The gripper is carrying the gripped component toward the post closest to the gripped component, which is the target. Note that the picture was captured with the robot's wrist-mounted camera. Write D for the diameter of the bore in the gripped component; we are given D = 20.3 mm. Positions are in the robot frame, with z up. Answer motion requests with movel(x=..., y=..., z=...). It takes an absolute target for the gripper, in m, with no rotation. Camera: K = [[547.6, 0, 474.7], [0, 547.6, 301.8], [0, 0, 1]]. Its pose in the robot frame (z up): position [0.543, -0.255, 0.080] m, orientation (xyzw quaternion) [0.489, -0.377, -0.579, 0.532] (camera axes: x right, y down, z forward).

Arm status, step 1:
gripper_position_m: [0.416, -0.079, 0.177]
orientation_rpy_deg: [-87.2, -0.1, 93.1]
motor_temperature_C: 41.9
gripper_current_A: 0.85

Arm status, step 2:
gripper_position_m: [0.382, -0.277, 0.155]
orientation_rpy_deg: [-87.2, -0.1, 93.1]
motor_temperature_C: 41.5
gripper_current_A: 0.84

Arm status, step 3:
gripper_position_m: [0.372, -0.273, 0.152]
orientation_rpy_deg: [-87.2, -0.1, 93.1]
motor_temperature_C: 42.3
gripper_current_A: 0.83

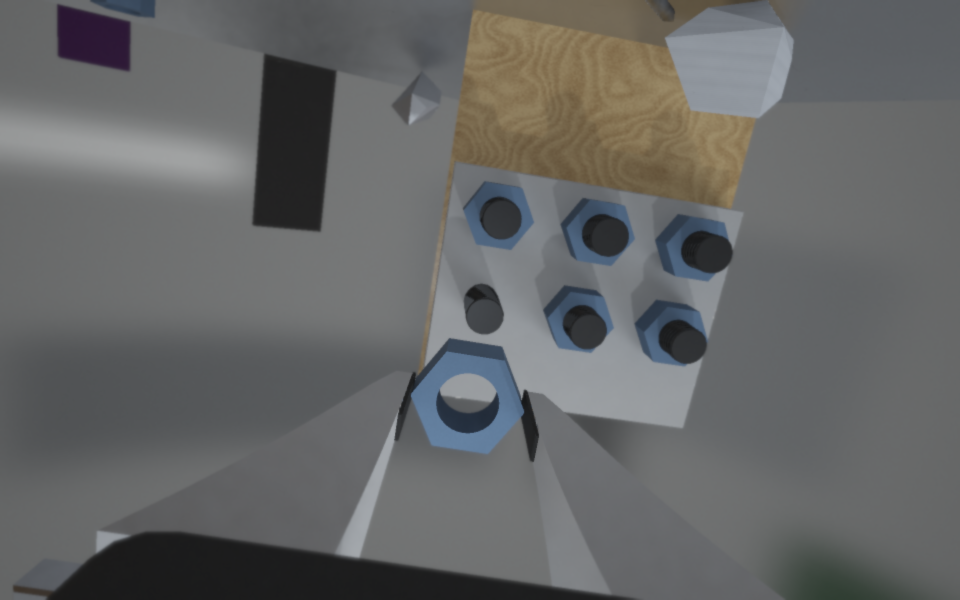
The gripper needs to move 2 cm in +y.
movel(x=0.372, y=-0.253, z=0.152)
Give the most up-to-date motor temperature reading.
42.3 C
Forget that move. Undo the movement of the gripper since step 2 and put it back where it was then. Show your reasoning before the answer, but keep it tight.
Now at [0.372, -0.273, 0.152]
Move by [0.010, -0.004, 0.003]
x: 0.372 + 0.010 = 0.382
y: -0.273 - 0.004 = -0.277
z: 0.152 + 0.003 = 0.155
=> movel(x=0.382, y=-0.277, z=0.155)
